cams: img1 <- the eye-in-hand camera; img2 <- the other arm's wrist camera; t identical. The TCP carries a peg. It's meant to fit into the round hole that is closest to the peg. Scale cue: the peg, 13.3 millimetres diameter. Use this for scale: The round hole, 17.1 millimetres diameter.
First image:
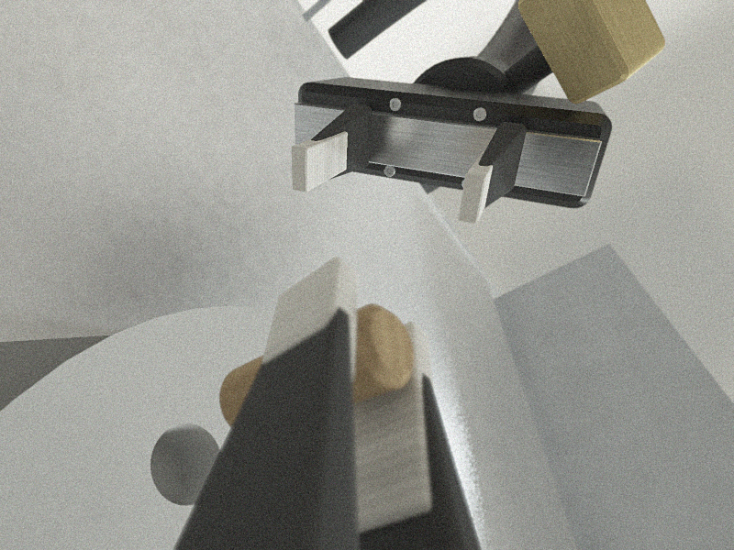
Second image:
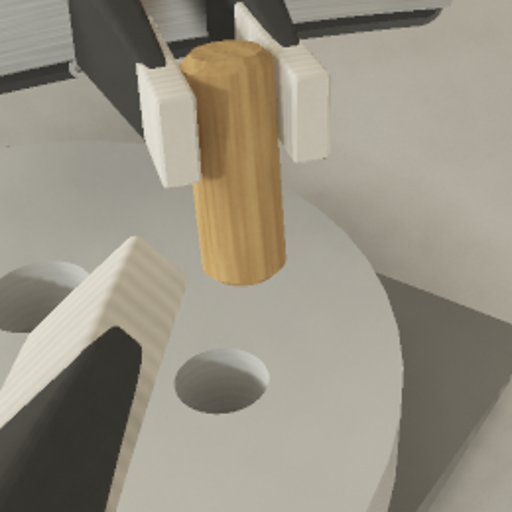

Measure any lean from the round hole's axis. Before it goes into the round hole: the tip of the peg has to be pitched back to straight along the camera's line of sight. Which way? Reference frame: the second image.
Away from the lens

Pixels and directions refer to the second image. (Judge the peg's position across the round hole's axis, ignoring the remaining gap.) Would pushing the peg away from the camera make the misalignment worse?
No

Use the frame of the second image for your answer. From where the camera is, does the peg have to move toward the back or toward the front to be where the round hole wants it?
back

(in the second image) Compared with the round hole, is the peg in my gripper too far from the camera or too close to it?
It's too close to the camera.

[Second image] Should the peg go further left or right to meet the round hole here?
left
